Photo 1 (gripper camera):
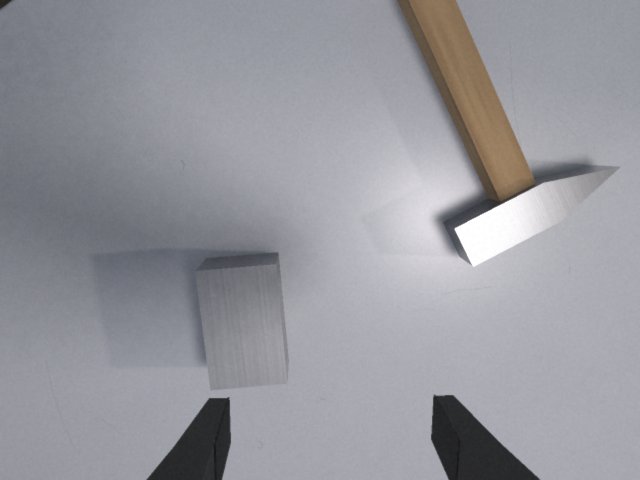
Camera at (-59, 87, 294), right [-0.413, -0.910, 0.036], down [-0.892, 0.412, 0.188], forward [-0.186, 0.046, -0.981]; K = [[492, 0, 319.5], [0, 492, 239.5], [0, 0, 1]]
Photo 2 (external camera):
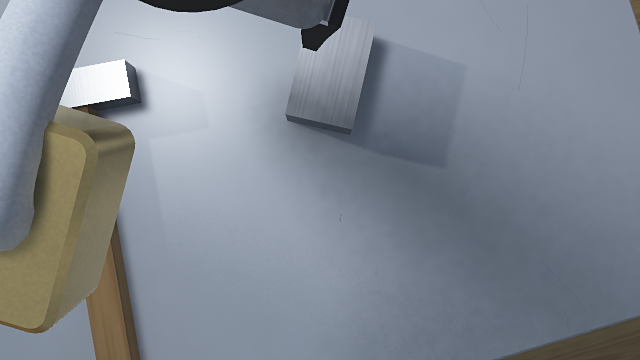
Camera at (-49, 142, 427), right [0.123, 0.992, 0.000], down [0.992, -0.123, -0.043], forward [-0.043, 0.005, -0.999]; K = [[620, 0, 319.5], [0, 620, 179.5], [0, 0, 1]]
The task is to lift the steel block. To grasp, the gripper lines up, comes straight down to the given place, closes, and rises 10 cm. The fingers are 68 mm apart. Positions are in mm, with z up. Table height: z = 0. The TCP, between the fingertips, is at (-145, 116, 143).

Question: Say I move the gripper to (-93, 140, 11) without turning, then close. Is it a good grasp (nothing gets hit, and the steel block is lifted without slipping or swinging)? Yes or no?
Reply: No
